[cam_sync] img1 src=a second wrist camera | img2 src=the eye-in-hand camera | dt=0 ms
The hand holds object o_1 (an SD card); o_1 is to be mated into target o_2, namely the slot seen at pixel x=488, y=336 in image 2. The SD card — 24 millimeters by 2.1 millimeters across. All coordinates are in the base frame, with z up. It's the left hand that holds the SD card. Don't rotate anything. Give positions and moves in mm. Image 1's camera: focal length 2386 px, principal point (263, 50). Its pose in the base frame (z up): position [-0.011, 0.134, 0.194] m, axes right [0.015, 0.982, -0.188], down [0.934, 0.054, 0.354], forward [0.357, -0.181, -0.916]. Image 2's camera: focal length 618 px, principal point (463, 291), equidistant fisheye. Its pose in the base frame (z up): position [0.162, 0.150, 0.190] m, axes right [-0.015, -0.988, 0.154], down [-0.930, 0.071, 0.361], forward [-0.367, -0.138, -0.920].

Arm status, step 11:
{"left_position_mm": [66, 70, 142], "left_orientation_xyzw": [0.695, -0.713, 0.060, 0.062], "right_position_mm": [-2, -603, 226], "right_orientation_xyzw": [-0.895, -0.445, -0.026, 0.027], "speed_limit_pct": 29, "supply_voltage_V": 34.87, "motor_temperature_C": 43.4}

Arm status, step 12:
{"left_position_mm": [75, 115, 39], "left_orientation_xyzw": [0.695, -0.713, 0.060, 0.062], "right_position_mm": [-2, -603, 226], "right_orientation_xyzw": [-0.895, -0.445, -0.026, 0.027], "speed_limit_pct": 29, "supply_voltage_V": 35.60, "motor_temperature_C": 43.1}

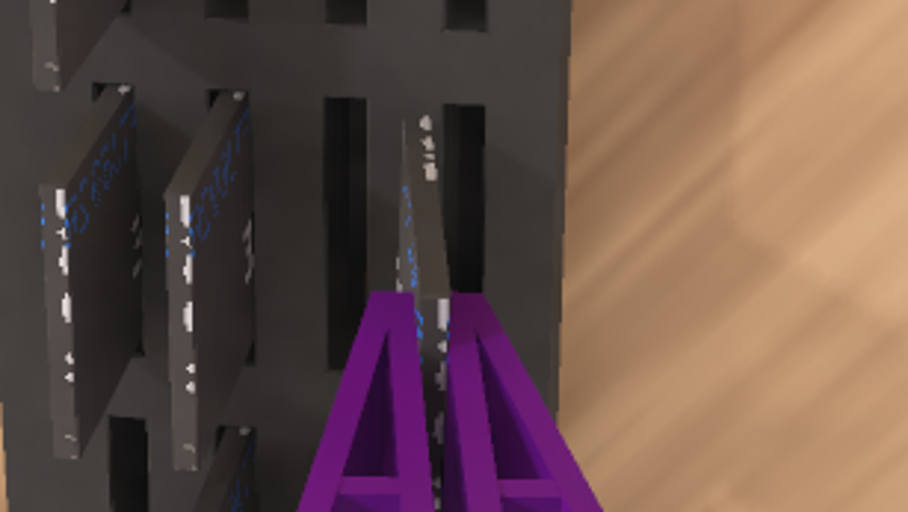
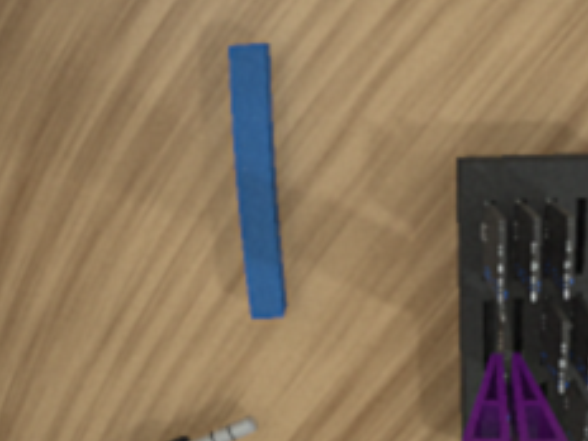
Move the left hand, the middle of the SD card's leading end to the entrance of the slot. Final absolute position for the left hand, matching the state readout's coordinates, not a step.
[75, 119, 37]

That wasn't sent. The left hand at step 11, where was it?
[66, 70, 142]
